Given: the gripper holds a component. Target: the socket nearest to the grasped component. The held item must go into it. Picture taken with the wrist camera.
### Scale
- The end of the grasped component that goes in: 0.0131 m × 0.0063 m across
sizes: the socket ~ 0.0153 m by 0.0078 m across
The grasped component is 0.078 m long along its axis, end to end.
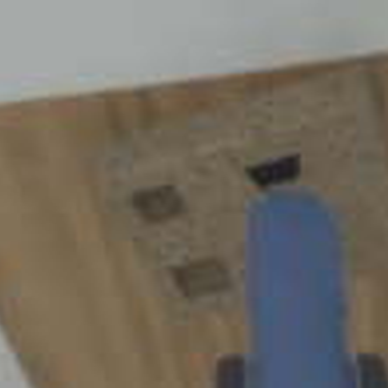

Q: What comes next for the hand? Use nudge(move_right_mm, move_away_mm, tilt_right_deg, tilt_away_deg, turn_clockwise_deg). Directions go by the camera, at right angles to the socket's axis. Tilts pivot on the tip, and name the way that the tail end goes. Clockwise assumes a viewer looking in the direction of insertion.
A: nudge(-2.3, 0.6, 2, 10, -28)
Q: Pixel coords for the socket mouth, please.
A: [275, 172]
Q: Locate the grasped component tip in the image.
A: [288, 201]
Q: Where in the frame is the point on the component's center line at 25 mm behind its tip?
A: [293, 264]
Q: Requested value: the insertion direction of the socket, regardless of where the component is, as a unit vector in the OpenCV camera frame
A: [-0.05, -0.53, 0.85]
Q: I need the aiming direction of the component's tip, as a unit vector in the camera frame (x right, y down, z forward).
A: [0.00, -0.38, 0.92]
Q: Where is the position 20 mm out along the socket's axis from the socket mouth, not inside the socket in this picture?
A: [282, 228]
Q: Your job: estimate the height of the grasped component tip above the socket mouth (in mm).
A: 11.6
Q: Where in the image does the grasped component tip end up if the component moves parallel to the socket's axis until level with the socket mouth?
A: [284, 170]
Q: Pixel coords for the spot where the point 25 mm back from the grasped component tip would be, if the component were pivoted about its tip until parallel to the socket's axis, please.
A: [298, 278]
